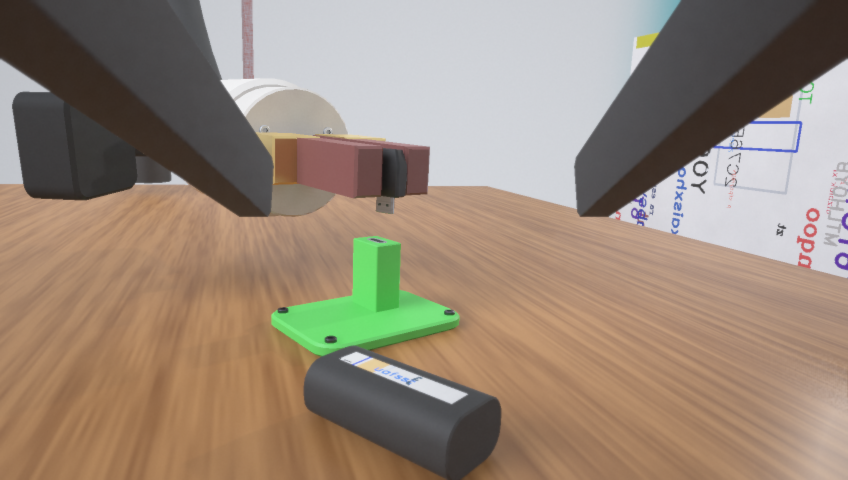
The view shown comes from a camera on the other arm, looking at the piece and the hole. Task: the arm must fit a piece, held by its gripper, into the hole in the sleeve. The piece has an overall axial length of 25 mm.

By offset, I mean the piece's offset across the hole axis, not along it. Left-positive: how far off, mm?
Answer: -3 mm

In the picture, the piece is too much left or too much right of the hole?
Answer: Too much right

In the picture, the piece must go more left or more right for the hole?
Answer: More left

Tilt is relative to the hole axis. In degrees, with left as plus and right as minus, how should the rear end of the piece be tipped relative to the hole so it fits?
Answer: +1.6°

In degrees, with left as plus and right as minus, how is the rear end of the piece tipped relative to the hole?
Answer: -1.6°

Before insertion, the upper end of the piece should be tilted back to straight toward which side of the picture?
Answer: Left
